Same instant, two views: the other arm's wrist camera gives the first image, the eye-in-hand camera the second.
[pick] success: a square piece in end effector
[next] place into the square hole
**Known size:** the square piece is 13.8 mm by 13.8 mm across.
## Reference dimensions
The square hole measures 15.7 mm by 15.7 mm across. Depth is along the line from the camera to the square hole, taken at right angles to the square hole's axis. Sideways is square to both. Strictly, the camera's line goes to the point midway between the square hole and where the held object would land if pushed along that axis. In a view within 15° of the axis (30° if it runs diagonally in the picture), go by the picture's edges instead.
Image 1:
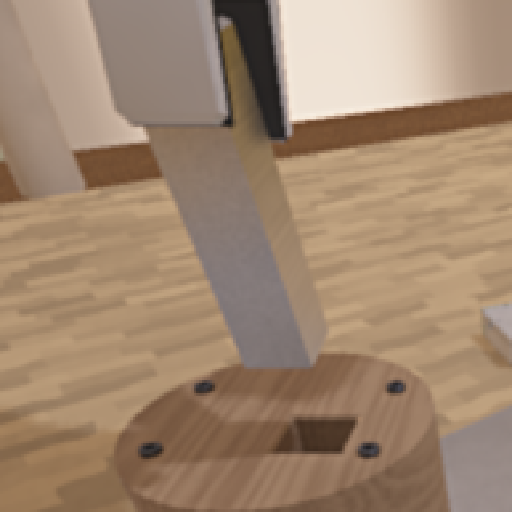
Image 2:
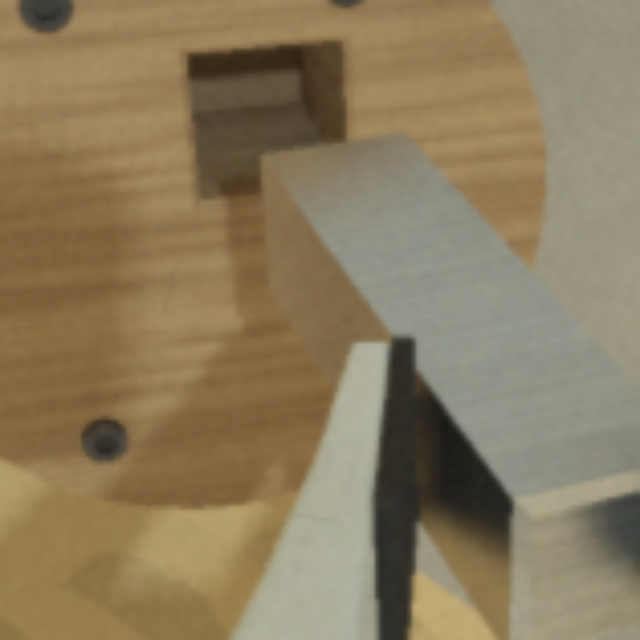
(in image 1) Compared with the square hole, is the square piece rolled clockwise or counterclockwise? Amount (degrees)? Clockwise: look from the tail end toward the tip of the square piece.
0°

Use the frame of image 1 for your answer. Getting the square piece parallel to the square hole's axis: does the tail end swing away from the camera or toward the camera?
away

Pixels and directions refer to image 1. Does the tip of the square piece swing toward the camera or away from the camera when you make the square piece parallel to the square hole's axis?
toward

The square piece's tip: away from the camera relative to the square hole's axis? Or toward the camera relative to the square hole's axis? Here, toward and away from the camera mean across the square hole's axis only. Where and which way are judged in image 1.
toward

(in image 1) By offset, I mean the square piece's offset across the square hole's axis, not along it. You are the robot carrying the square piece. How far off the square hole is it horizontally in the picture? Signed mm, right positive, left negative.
-1 mm

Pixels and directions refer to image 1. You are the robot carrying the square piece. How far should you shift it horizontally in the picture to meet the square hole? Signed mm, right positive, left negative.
+1 mm

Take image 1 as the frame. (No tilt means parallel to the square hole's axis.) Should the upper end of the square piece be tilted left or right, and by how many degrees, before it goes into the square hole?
Right, 4 degrees

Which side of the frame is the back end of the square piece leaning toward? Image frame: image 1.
Left
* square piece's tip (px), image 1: (290, 353)
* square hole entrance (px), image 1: (316, 432)
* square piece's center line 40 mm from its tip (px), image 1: (217, 154)
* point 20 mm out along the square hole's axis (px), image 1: (294, 353)
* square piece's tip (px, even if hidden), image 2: (333, 208)
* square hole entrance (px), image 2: (271, 124)
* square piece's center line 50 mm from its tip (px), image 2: (556, 498)
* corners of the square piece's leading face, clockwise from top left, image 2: (267, 159), (391, 139), (394, 254), (275, 275)
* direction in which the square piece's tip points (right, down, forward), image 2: [-0.40, -0.54, 0.74]
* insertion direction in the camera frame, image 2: [-0.29, -0.54, 0.79]
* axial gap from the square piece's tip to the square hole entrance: 21 mm
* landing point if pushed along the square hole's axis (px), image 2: (290, 122)
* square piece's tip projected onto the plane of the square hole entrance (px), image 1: (313, 437)

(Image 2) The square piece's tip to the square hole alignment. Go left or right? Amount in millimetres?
left, 2 mm

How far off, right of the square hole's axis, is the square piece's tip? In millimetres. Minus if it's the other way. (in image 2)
2
